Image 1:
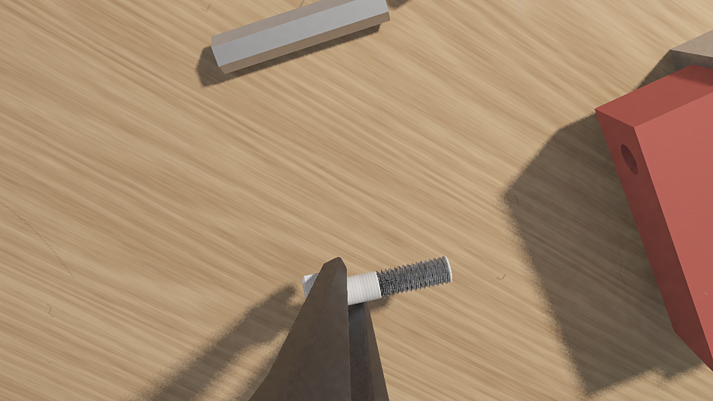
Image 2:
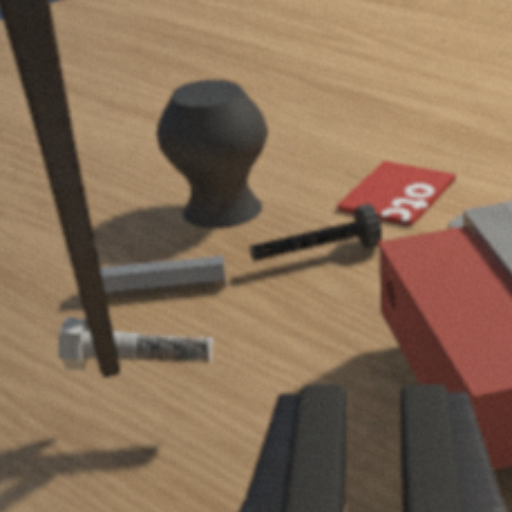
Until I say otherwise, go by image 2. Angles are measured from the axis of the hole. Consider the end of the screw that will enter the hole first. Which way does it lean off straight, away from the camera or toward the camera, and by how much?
Toward the camera, 9°
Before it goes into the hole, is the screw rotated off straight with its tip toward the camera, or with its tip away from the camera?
It's rotated with its tip toward the camera.
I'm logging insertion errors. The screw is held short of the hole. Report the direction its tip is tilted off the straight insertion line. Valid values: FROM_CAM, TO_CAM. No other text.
TO_CAM
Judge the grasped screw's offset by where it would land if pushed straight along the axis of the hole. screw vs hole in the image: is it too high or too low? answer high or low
low
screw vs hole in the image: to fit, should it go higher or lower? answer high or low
high
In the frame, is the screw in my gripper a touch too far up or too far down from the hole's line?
down
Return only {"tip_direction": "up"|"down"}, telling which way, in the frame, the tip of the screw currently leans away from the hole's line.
{"tip_direction": "down"}
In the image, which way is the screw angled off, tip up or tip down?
Tip down
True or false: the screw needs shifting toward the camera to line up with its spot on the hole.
False
